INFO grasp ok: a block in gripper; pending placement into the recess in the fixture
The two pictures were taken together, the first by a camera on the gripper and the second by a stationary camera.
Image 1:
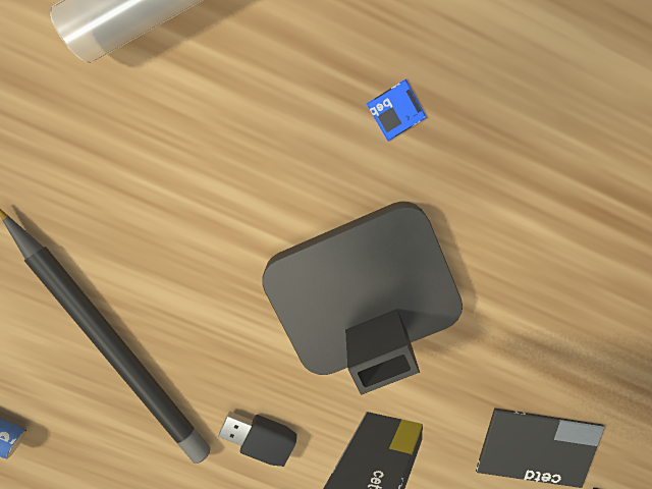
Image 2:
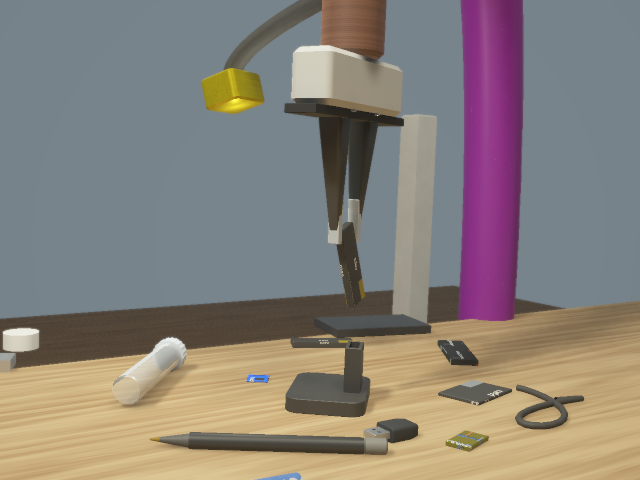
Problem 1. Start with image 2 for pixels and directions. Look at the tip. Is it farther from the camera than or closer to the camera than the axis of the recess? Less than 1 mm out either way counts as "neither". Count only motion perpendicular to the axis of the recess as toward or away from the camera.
neither
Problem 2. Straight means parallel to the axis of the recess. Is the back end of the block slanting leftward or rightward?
It slants leftward.
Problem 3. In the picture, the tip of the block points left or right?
right
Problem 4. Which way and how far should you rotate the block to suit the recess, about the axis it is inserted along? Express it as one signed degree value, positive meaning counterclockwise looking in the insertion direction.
+24°
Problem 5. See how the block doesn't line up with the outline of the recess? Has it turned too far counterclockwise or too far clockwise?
clockwise
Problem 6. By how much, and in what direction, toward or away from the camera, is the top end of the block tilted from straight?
19° toward the camera
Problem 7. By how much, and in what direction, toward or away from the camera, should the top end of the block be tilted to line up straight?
19° away from the camera
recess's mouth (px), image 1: (384, 371)
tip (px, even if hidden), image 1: (394, 425)
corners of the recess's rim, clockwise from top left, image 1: (356, 372), (404, 353), (411, 369), (364, 388)
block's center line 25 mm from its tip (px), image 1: (369, 479)
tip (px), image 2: (356, 301)
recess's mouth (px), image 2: (354, 344)
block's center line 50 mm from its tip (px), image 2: (345, 238)
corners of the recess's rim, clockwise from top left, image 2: (351, 341), (360, 342), (358, 347), (348, 347)
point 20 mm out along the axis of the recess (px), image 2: (355, 317)
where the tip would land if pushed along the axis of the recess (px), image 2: (354, 344)
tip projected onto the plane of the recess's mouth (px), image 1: (383, 370)
